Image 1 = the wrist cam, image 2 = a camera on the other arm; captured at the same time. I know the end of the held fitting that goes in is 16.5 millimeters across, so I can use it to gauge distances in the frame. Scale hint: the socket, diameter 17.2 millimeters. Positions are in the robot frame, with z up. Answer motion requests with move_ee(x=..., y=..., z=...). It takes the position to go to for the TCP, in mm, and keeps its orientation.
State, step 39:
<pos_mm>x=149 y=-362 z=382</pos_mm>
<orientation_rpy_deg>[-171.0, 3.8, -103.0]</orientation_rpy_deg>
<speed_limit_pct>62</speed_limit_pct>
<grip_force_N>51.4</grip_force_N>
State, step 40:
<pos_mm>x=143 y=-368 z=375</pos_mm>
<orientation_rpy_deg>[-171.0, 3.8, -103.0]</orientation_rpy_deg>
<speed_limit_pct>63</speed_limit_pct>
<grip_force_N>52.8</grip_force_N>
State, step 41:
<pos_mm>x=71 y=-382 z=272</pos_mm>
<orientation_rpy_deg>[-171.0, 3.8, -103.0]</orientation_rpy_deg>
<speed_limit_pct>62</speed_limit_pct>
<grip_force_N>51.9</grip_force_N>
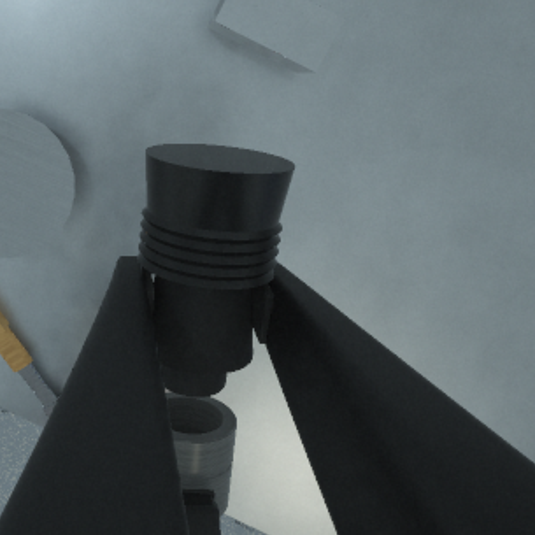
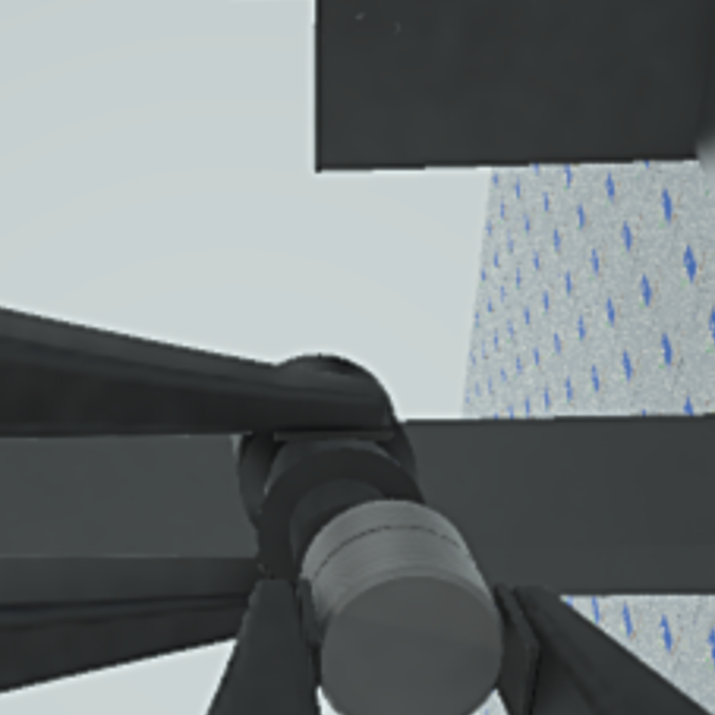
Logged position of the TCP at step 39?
x=149 y=-362 z=382
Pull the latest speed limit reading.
62%
